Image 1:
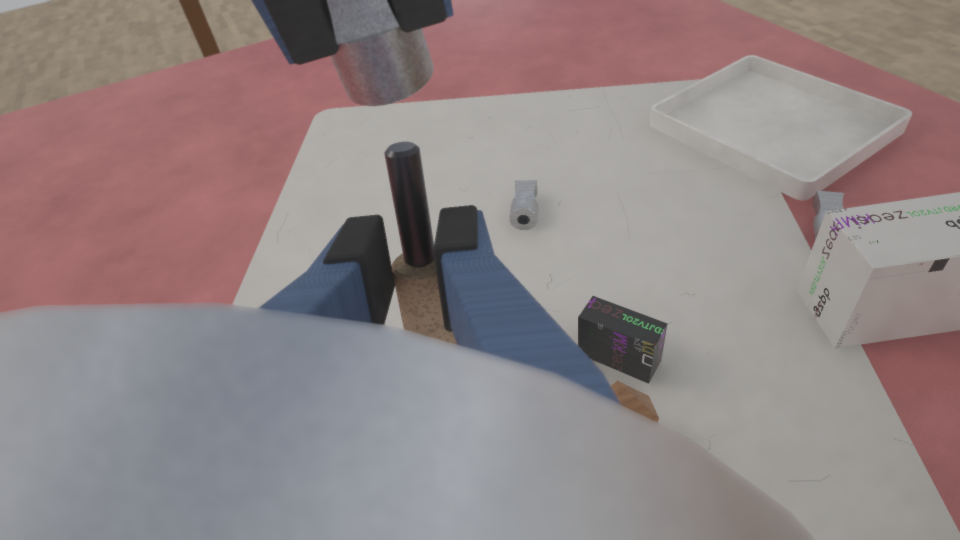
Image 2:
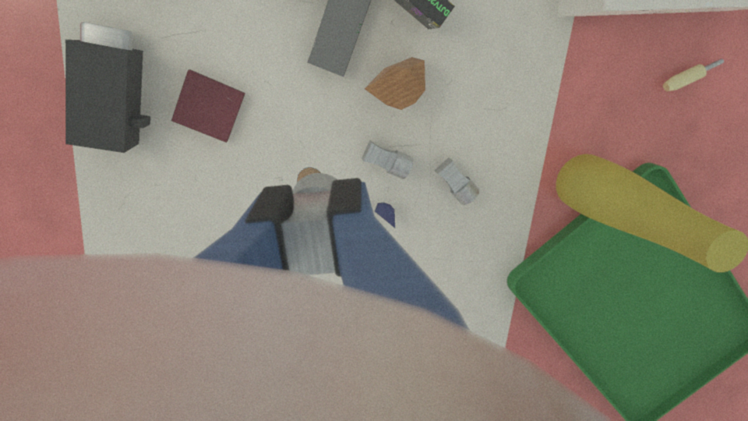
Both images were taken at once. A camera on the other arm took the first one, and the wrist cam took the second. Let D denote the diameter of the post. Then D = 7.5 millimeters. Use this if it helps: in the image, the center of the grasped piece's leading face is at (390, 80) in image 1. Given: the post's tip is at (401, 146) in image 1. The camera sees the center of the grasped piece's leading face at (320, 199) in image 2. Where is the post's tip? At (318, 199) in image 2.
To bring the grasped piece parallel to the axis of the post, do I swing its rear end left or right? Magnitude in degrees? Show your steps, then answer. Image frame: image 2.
Leading end at (320, 199)
30 mm back along its center line: (310, 241)
If it were straight, that would be at (326, 212)
The difference has a component of 16.1 px left
At about 3.93 px/mm, that's 16.1 / 3.93 = 4.1 mm
Its rear end leans asin(4.1 / 30) = 8° that way, so its leading end points right
Answer: Right, 8°
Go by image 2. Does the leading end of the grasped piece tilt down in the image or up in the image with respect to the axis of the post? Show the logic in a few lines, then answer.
Leading end at (320, 199)
30 mm back along its center line: (310, 241)
If it were straight, that would be at (326, 212)
The difference has a component of 29.3 px down in the image
At about 3.86 px/mm, that's 29.3 / 3.86 = 7.6 mm
Its rear end leans asin(7.6 / 30) = 15° that way, so its leading end points up in the image
Answer: Up
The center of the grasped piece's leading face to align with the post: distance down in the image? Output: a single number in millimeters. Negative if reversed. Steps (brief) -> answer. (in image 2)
Leading end at (320, 199), post at (318, 199)
Gap along the axis ≈ 13.4 mm
Pushed straight on, it lands at (318, 195)
Its miss has a component of 3.6 px up in the image
Scale that way ≈ 2.89 px/mm
Offset = 3.6 / 2.89 = 1.2 mm
Answer: 1.2
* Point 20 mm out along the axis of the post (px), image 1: (384, 47)
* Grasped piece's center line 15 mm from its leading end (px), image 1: (363, 7)
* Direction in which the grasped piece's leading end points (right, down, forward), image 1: [0.22, 0.65, 0.73]
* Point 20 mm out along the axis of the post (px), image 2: (321, 206)
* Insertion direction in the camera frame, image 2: [-0.16, -0.13, 0.98]
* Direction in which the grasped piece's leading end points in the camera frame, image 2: [-0.02, -0.38, 0.92]
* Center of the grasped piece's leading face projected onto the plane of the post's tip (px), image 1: (401, 144)
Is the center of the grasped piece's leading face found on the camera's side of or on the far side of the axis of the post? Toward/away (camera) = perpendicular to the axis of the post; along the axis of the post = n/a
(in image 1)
Far side
